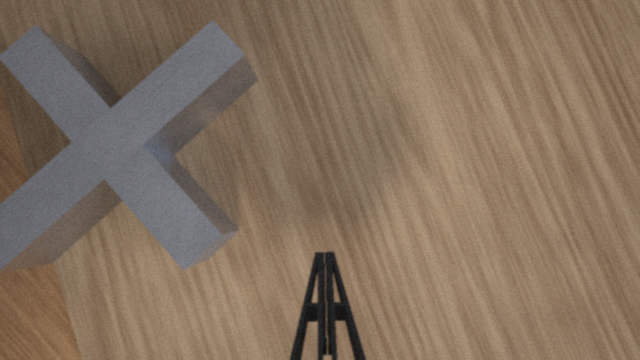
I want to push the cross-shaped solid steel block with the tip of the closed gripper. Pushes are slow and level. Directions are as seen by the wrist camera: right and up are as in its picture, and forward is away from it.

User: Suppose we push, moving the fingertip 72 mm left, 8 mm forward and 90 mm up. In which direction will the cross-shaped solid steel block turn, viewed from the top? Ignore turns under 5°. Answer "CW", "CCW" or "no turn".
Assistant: CCW
